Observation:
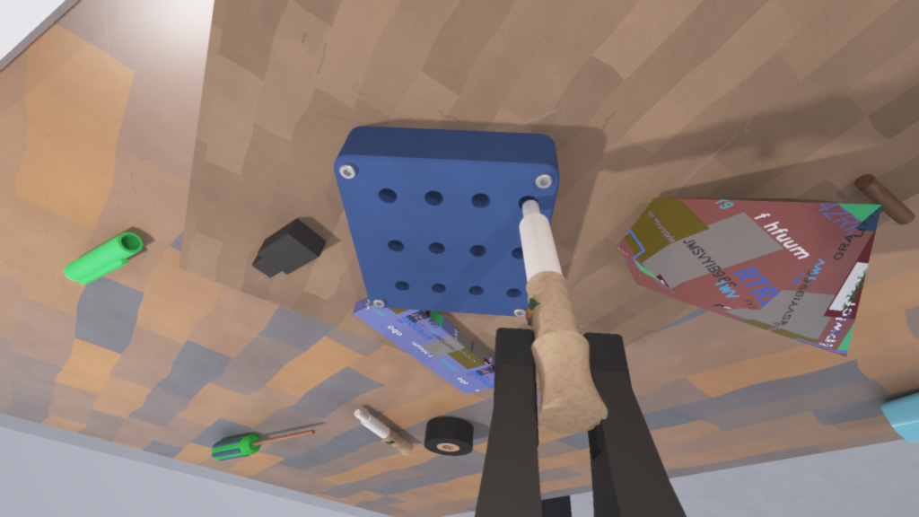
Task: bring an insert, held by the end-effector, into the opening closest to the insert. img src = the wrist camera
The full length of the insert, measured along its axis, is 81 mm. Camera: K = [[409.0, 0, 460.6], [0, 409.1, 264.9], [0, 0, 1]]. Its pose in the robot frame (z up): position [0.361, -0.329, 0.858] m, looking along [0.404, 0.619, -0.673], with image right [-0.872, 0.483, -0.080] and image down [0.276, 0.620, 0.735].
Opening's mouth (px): (528, 203)
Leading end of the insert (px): (530, 206)
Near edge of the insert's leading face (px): (529, 199)
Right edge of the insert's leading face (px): (538, 205)
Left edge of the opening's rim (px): (518, 204)
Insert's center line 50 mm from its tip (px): (550, 305)
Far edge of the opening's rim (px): (528, 210)
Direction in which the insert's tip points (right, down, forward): [0.03, -0.62, 0.79]
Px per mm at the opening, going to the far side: 2.2
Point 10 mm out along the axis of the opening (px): (529, 222)

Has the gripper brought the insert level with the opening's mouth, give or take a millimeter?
Yes
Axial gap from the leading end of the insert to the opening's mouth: 1 mm
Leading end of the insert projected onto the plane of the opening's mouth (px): (530, 205)
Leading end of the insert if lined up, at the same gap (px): (528, 204)
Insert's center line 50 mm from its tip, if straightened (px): (536, 325)

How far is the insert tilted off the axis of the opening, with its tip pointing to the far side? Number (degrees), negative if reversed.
9.0

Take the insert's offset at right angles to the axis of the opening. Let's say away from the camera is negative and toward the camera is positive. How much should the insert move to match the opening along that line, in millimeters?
+1 mm

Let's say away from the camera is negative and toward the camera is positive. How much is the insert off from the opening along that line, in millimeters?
-1 mm

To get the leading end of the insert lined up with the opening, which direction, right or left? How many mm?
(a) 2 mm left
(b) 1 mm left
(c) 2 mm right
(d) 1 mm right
b

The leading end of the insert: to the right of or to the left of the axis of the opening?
Right

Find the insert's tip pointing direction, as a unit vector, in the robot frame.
[0.12, 0.12, -0.99]

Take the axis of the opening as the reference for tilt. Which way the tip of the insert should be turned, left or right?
It should be turned to the right.

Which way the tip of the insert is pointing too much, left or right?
It points too much to the left.

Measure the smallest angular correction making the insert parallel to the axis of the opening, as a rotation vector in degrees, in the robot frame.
[-7, 7, 0]
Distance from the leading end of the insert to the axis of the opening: 1 mm
